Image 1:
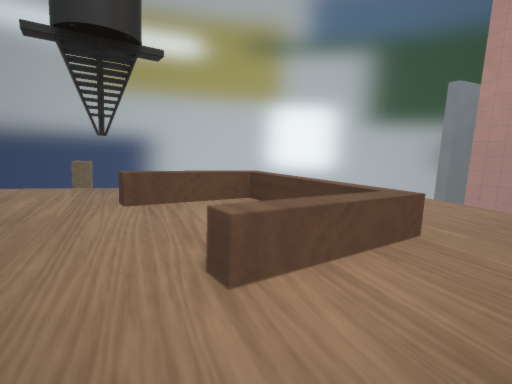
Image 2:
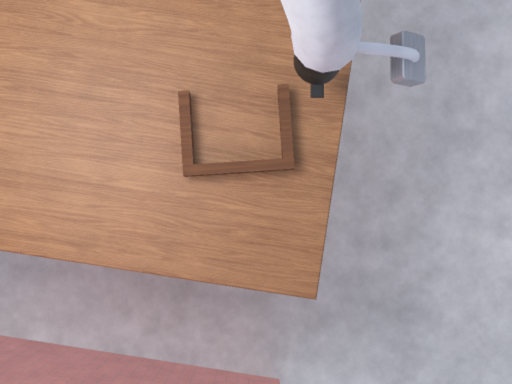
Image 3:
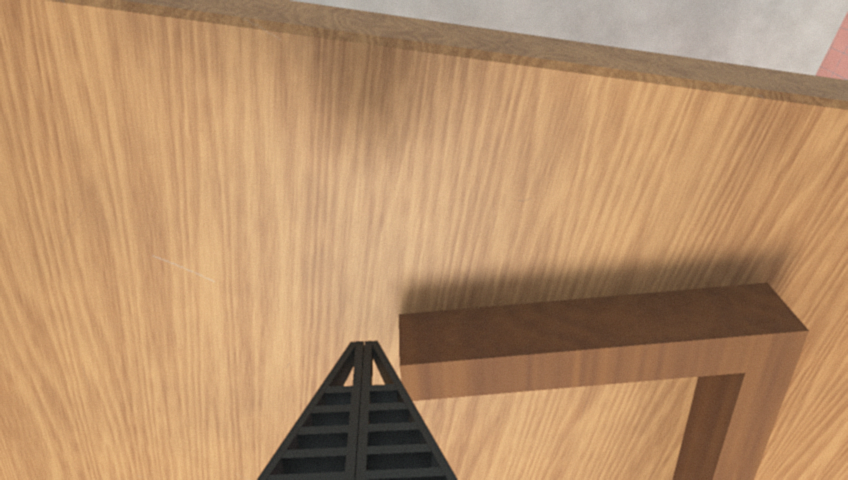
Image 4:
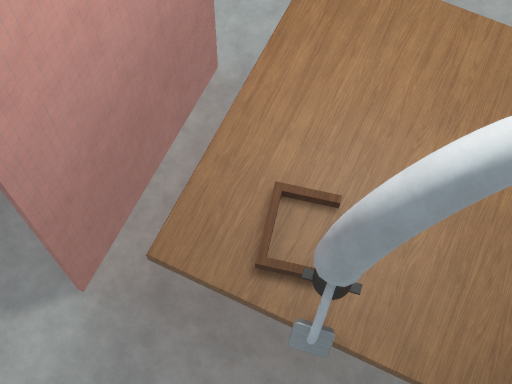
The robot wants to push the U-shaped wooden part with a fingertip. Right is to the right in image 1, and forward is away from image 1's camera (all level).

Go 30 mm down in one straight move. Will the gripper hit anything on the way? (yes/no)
no
